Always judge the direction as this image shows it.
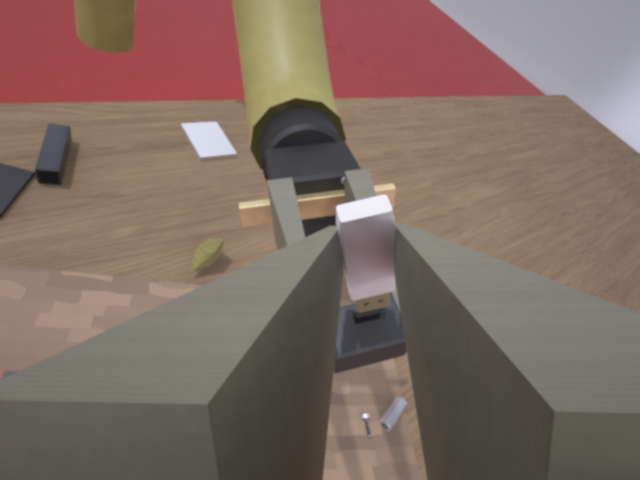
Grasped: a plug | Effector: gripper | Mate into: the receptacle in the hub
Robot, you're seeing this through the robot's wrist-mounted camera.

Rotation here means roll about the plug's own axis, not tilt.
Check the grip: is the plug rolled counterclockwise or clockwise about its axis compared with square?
counterclockwise
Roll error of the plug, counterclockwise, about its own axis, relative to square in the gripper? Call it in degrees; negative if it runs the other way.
13
